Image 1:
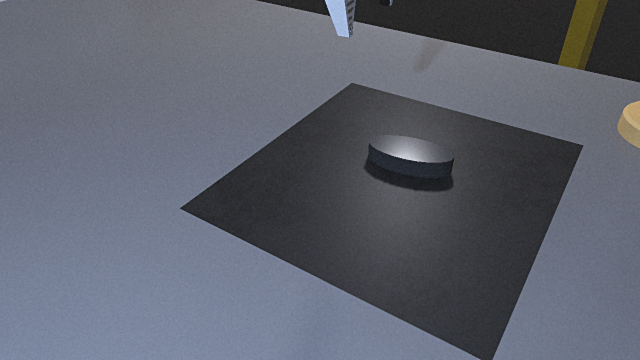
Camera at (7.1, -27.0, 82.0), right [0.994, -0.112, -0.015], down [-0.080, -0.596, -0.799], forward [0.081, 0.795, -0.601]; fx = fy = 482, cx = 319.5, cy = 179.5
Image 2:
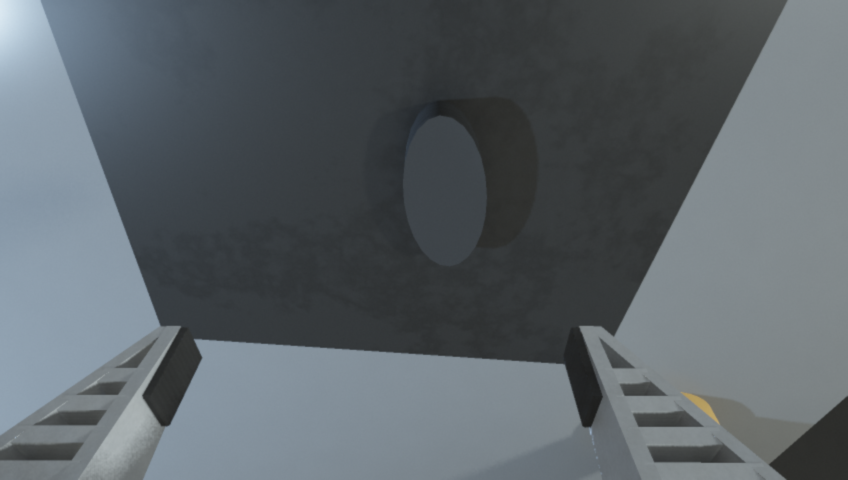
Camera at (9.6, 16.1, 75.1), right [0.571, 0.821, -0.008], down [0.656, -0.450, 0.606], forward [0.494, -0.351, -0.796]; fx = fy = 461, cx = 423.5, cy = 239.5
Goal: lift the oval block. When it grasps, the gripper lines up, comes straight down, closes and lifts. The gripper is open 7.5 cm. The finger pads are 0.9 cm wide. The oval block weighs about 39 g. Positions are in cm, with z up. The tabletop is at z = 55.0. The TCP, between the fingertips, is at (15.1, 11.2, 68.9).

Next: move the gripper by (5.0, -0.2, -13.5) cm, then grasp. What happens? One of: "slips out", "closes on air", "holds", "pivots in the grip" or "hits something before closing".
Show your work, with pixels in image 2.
Open fingertips: (387, 183) and (540, 183)
Their height above the table: 0.5 cm
Way in: clear.
The fingers overlap it by 1.3 cm from their tips.
Width at the pads: 3.8 cm
Once gripped, the pads press on it head-on.
Weight: about 39 g
Center of mass: (444, 189), 0.1 cm horizontally from the middle of where it's gripped
The pads can hold that.
Answer: holds

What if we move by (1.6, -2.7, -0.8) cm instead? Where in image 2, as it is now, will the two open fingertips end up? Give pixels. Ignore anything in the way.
(191, 388) and (485, 389)

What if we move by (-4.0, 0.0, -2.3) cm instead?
(78, 142) and (453, 140)

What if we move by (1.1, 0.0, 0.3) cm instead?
(232, 378) and (590, 379)

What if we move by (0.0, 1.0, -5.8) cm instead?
(297, 175) and (551, 174)
